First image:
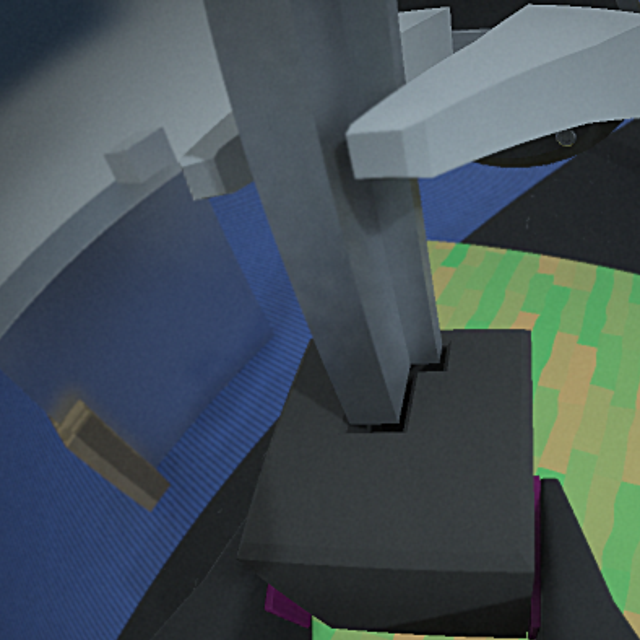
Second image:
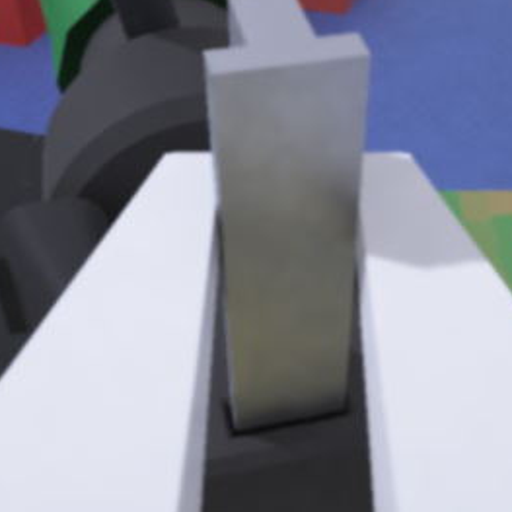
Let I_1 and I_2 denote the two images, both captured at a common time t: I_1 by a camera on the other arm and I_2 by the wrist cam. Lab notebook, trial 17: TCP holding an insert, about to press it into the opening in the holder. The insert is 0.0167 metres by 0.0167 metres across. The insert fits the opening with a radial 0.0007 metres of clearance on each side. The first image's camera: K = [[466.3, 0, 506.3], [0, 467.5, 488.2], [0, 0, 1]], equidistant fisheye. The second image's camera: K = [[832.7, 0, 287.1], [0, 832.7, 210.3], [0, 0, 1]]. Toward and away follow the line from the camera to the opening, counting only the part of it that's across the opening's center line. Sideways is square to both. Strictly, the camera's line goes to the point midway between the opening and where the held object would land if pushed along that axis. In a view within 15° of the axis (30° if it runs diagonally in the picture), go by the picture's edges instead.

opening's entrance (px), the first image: (383, 383)
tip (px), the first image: (383, 381)
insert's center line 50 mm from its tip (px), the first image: (296, 44)
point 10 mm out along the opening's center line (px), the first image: (369, 335)
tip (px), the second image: (278, 376)
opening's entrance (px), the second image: (278, 375)
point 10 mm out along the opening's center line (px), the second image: (278, 335)
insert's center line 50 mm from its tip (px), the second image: (275, 116)
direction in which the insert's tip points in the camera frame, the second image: [0.00, 0.75, 0.66]
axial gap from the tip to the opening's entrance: 0 mm
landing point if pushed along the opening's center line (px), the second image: (278, 376)
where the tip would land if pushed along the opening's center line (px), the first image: (384, 382)
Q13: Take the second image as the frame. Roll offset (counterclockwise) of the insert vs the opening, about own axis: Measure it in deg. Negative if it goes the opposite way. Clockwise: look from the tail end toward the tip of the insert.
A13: 0
